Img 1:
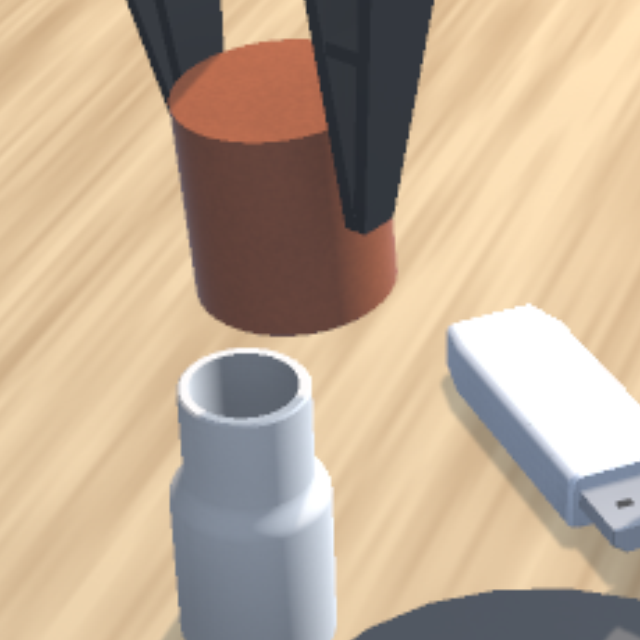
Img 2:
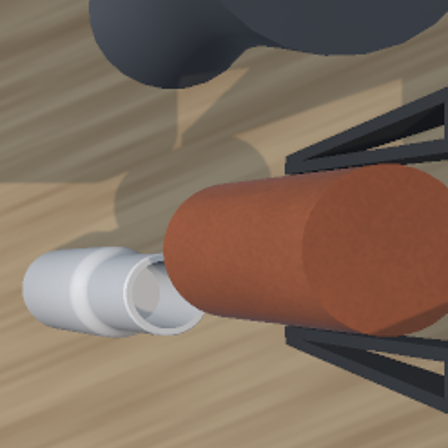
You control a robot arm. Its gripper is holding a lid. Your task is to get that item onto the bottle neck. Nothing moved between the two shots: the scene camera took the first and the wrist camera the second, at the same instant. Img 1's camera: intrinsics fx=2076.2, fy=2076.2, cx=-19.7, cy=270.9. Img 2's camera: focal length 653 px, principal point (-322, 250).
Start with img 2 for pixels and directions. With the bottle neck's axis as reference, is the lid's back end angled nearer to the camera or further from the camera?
Further
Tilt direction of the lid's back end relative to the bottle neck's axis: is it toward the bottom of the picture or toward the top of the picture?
Down
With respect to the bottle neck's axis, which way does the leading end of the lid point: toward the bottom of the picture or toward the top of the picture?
Up
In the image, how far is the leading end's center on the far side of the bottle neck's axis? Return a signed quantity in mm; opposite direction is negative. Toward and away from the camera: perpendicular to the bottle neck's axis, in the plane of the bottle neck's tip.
-1.7
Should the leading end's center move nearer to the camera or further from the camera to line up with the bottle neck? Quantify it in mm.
1.7 mm further
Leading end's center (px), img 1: (296, 279)
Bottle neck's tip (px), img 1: (243, 385)
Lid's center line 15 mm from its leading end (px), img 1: (282, 166)
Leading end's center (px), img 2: (229, 250)
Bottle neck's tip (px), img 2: (167, 294)
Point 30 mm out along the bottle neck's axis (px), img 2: (308, 301)
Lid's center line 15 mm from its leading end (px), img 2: (316, 250)
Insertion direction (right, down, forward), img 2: [0.05, 0.03, 1.00]
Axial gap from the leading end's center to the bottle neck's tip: 17.7 mm
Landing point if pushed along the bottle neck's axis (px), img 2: (157, 253)
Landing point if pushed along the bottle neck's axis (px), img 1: (301, 406)
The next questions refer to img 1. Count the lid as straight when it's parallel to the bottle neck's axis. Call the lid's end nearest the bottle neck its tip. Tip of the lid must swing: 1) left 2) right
1
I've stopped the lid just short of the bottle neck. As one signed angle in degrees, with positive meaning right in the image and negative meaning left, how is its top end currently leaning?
-3°
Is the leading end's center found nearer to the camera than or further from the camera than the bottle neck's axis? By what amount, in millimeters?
4.8 mm nearer
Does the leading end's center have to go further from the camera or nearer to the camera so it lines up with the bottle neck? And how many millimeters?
4.8 mm further
